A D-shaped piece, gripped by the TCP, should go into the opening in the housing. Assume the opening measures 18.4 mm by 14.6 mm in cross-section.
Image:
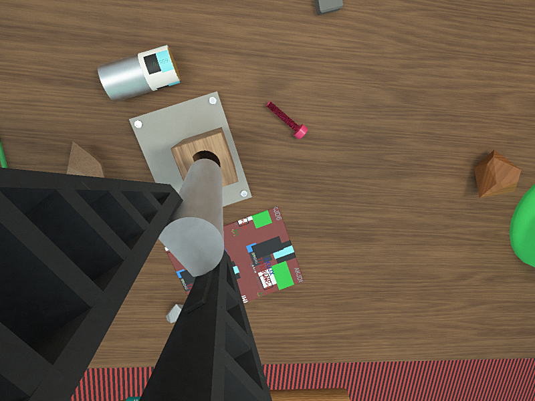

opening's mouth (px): (205, 165)
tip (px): (205, 175)
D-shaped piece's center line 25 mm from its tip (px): (202, 186)
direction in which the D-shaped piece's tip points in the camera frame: [-0.13, -0.30, 0.94]
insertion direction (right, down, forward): [-0.12, -0.27, 0.95]
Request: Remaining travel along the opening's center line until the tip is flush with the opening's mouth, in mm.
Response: Can't tell exactly from nearly end-on: roughly 13 to 34 mm. A side view would settle it.
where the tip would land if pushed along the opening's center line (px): (207, 167)
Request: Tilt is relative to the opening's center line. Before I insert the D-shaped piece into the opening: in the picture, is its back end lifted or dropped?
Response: Dropped
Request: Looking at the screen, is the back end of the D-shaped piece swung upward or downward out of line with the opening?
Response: downward
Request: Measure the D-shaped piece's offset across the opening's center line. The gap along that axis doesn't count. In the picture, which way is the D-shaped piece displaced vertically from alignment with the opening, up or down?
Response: Down
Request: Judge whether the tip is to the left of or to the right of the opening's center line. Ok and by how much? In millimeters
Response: 1 mm right
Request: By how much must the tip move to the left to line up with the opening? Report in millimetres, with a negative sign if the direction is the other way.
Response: 1
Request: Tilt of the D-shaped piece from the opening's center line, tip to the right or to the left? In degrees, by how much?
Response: 0 deg
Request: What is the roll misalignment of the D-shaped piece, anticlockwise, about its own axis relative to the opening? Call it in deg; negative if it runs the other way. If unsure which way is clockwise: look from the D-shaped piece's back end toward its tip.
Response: 18
